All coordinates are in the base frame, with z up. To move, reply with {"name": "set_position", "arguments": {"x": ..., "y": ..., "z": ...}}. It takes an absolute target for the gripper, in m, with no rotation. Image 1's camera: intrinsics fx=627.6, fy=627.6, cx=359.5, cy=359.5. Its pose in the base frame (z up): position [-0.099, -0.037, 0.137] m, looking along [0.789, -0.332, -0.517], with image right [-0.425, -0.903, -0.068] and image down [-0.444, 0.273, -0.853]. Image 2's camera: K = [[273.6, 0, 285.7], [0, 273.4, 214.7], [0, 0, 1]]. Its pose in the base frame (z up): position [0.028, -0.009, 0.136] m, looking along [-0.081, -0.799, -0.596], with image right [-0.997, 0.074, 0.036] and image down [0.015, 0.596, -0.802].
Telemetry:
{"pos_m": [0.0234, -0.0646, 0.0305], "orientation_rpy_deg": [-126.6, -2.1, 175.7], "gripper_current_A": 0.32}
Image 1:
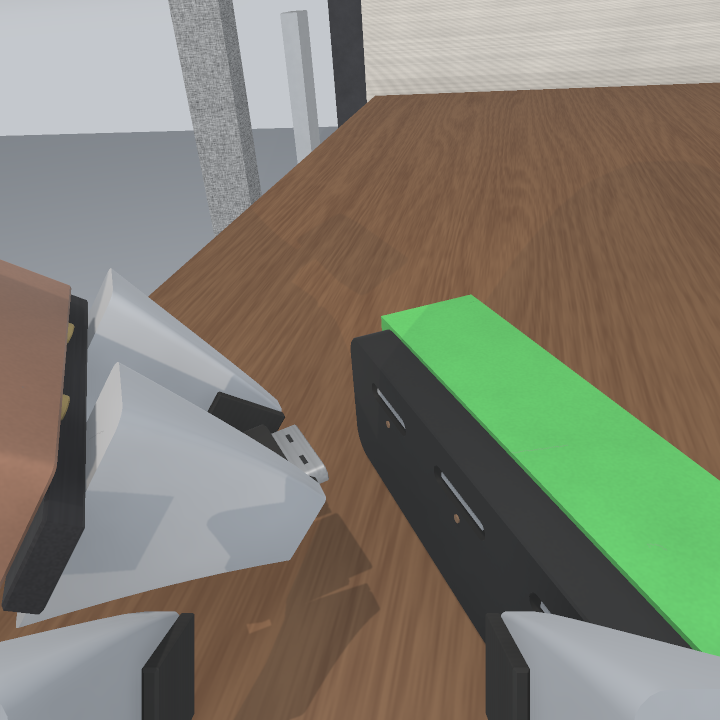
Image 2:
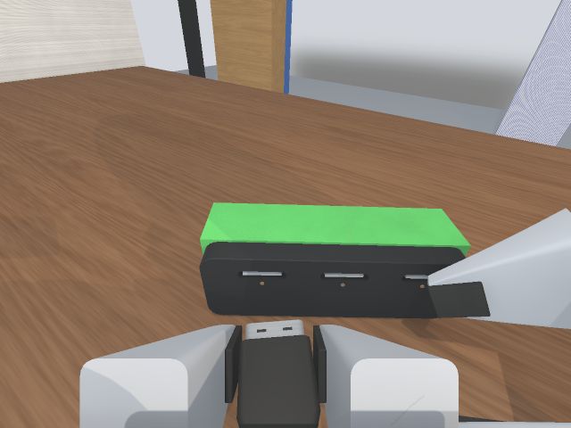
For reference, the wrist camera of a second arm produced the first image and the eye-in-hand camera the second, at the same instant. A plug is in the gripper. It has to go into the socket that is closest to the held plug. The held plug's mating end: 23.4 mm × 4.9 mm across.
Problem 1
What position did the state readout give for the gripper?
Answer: [0.0234, -0.0646, 0.0305]

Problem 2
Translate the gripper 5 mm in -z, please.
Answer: {"name": "set_position", "arguments": {"x": 0.0234, "y": -0.0646, "z": 0.0255}}
